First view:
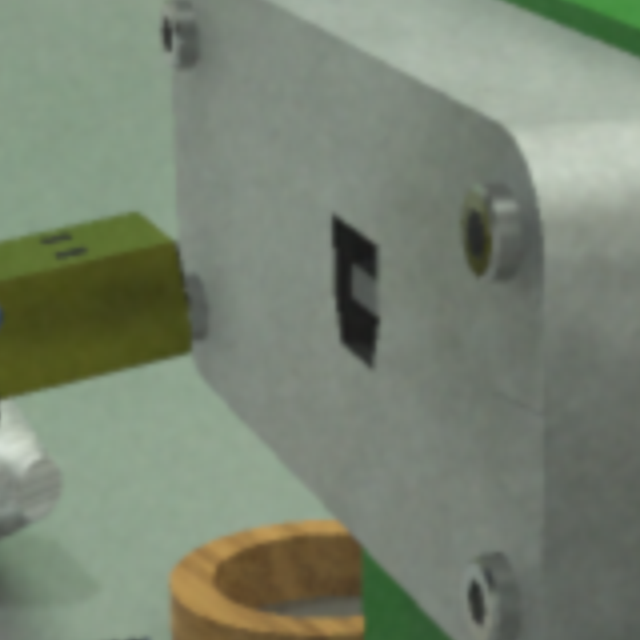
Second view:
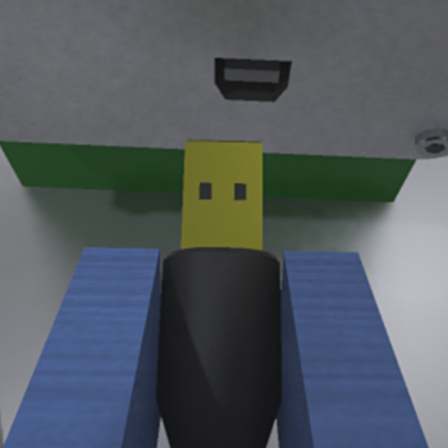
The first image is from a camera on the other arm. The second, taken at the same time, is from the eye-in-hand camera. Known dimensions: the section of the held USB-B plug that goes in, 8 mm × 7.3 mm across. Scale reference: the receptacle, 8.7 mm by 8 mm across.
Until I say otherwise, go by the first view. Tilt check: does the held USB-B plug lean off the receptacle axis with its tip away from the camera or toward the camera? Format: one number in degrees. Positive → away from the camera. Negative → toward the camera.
-1
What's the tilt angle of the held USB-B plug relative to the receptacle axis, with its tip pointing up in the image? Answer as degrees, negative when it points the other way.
8
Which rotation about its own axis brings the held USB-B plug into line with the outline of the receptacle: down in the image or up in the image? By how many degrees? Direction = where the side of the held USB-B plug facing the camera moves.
0°
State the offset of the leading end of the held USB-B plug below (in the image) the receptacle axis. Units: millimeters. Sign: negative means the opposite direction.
-2
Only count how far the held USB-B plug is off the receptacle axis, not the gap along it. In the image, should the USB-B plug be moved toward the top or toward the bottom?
Bottom
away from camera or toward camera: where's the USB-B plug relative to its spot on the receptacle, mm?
away from camera, 3 mm
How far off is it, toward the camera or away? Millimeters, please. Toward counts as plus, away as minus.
-3 mm
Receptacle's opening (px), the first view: (355, 293)
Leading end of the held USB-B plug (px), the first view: (170, 283)
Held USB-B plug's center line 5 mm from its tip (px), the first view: (87, 302)
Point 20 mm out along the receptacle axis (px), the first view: (18, 324)
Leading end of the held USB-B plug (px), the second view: (223, 153)
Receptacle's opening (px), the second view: (251, 81)
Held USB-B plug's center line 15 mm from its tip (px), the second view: (221, 289)
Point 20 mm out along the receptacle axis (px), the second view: (247, 237)
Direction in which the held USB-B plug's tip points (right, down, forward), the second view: [0.01, -0.95, 0.32]
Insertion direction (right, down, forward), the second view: [0.03, -0.89, 0.45]
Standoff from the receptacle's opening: 11 mm
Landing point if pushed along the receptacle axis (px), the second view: (227, 75)
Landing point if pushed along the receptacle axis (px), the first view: (340, 268)
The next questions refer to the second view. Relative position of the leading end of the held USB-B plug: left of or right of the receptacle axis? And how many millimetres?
3 mm left
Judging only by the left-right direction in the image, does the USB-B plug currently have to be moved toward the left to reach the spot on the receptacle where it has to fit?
No
